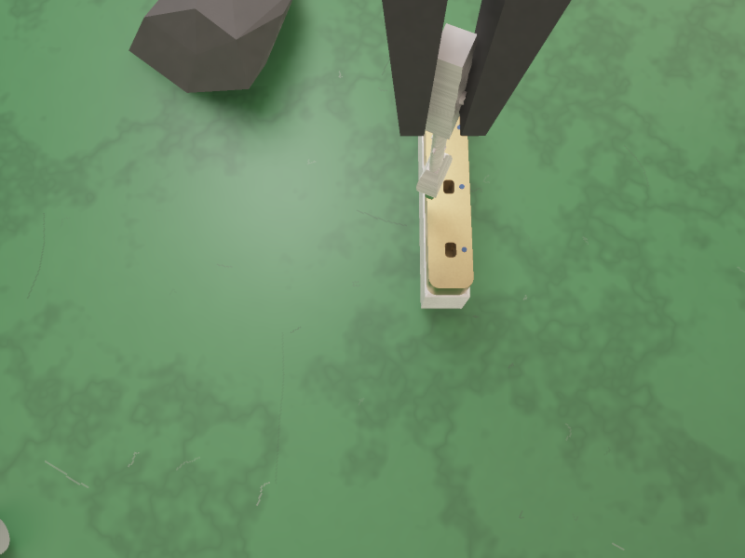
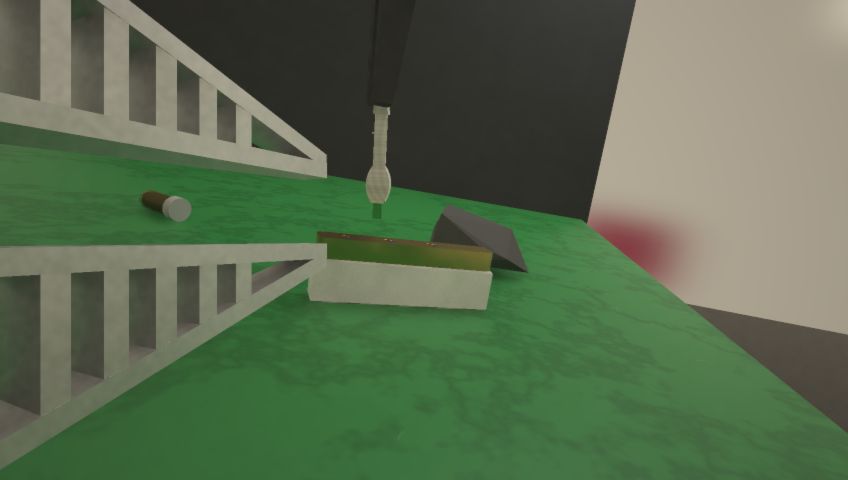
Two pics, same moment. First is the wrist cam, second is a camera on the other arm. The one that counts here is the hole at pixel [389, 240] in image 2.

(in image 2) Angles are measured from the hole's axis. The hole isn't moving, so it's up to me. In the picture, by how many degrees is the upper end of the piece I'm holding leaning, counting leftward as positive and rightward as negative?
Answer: 5.7°
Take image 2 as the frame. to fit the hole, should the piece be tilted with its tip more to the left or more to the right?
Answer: left
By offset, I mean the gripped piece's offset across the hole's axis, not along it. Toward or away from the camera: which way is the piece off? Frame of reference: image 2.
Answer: Away from the camera
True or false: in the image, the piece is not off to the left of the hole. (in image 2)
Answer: False
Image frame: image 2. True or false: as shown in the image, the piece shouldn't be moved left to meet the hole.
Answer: True
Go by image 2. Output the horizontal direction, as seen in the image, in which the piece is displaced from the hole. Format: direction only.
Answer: left
